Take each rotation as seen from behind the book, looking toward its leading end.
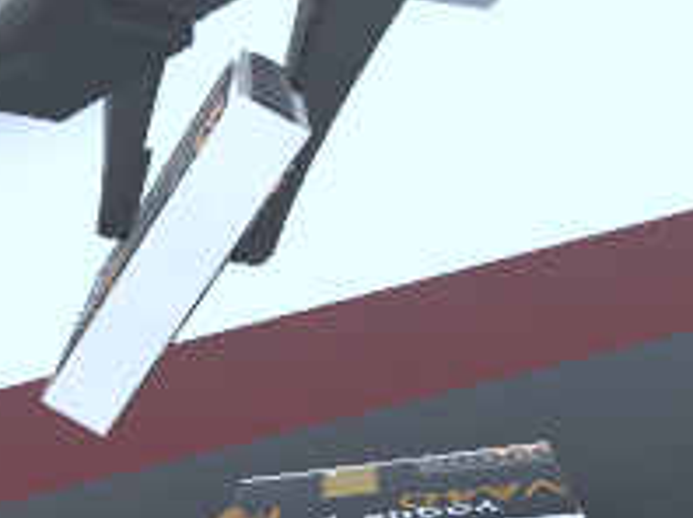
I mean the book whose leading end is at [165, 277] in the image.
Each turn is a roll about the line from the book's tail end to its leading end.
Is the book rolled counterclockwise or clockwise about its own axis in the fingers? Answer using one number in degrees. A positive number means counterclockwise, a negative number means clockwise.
17
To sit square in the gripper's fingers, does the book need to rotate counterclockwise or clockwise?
Clockwise
